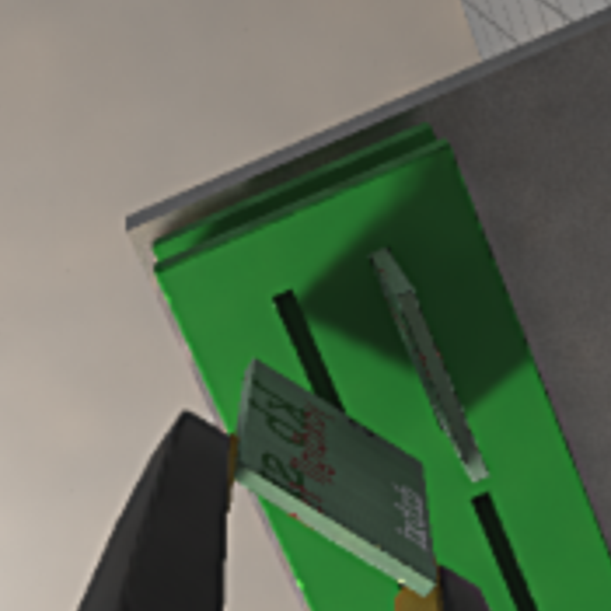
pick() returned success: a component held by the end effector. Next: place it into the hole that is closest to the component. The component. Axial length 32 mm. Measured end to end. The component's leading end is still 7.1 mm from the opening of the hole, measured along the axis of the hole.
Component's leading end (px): (334, 416)
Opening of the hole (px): (320, 381)
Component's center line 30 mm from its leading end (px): (334, 522)
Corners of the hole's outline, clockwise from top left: (271, 297), (291, 288), (368, 463), (348, 471)
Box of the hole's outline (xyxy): [271, 288, 368, 471]
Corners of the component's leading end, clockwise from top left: (254, 356), (422, 461), (412, 475), (244, 370)
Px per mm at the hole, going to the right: 8.2
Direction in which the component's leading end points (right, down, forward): [0.01, -0.33, 0.94]
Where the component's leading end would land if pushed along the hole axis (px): (327, 398)

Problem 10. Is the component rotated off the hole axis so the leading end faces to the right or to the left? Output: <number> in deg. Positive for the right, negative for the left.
7

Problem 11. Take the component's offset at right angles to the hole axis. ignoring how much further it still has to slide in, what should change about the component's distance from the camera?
make it closer

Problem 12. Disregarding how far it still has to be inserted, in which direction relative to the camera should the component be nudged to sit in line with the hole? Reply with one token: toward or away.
toward

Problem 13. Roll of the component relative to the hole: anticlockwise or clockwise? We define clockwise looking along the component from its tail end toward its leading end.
Anticlockwise

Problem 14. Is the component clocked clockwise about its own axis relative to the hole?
No
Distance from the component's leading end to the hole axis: 2.4 mm
